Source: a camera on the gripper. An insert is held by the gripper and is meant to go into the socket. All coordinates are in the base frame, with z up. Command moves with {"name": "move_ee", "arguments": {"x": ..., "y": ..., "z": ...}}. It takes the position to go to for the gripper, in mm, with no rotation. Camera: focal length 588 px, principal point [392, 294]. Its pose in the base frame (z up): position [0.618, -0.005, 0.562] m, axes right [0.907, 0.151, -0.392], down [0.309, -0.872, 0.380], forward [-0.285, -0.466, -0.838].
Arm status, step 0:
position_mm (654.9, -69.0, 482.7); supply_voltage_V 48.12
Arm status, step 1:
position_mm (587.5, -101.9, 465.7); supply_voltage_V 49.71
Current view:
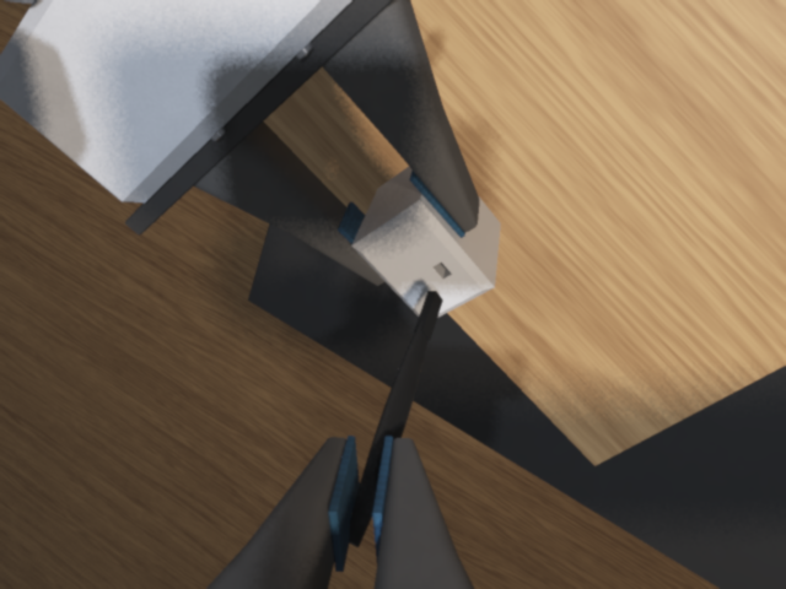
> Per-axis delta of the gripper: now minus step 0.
(-67.4, -32.9, -17.0)
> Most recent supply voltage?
49.71 V
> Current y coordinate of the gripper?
-101.9 mm
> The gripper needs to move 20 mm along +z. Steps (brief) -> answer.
Now at (587.5, -101.9, 465.7)
Move by (0.0, 0.0, 20.0)
x: 587.5 + 0.0 = 587.5
y: -101.9 + 0.0 = -101.9
z: 465.7 + 20.0 = 485.7
Answer: {"name": "move_ee", "arguments": {"x": 587.5, "y": -101.9, "z": 485.7}}
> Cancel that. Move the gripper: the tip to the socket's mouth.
{"name": "move_ee", "arguments": {"x": 584.5, "y": -100.8, "z": 452.2}}
